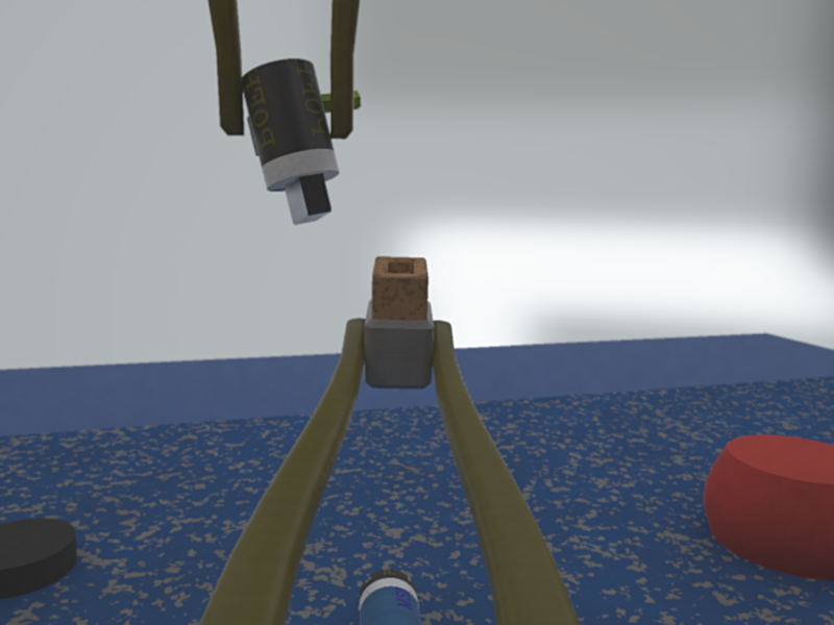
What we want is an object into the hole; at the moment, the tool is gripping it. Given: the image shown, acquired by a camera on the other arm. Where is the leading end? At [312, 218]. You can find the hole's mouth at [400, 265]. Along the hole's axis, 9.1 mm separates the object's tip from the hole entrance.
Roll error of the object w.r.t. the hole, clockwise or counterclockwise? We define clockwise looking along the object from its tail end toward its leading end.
Counterclockwise
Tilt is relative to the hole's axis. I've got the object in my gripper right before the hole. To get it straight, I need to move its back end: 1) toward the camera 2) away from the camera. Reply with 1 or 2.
1
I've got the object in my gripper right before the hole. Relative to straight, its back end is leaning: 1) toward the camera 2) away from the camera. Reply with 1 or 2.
2
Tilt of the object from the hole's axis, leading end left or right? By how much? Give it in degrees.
Right, 14°
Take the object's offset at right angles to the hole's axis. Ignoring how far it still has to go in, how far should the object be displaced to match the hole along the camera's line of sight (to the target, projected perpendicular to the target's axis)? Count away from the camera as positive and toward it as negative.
-7.9 mm
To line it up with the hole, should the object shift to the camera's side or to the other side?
the camera's side
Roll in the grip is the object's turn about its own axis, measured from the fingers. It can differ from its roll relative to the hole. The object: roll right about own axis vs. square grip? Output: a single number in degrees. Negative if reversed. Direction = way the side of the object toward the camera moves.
+23
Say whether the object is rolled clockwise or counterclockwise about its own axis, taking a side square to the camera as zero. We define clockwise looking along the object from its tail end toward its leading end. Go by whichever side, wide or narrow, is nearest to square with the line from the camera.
Counterclockwise
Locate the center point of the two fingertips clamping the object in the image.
[287, 137]
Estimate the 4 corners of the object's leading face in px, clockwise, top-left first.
[294, 225], [308, 215], [331, 211], [316, 221]
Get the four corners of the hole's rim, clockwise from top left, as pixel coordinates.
[388, 258], [413, 259], [414, 273], [386, 272]
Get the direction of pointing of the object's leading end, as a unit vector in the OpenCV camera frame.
[0.23, 0.97, 0.06]
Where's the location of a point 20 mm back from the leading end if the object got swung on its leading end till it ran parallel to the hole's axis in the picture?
[311, 129]
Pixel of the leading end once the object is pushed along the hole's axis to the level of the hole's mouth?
[312, 257]
